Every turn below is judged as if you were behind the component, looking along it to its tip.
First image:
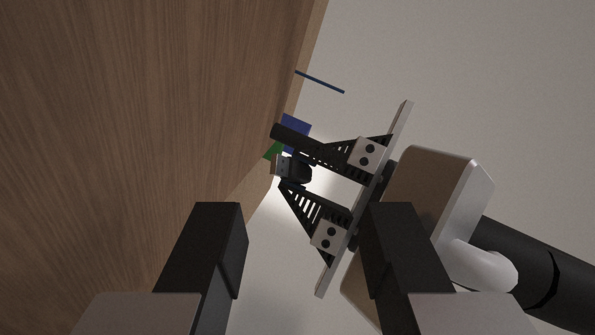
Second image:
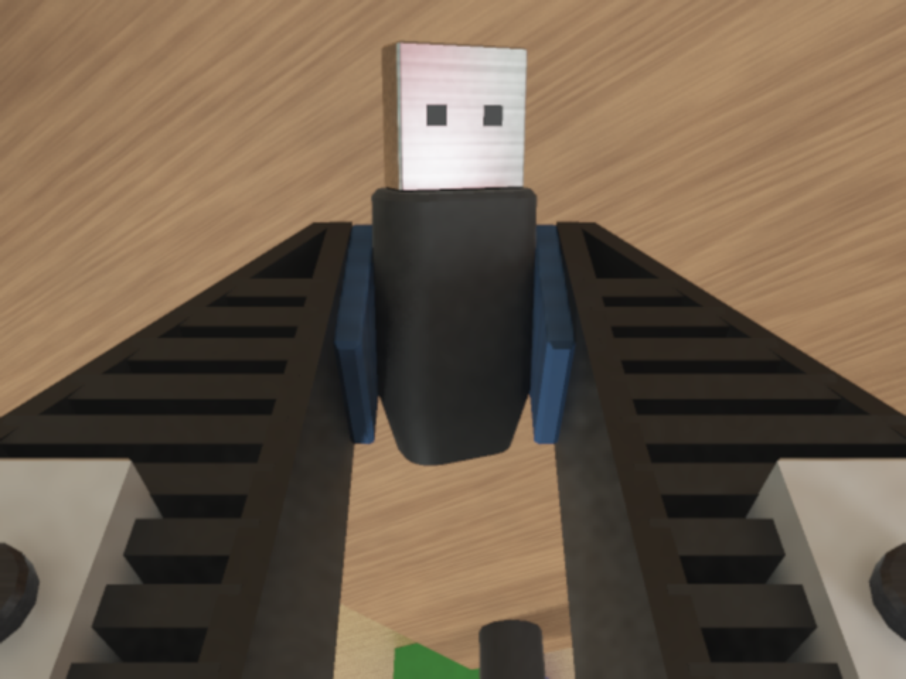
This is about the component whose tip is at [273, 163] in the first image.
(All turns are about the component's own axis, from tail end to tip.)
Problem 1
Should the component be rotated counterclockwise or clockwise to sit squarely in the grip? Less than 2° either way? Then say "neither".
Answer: counterclockwise
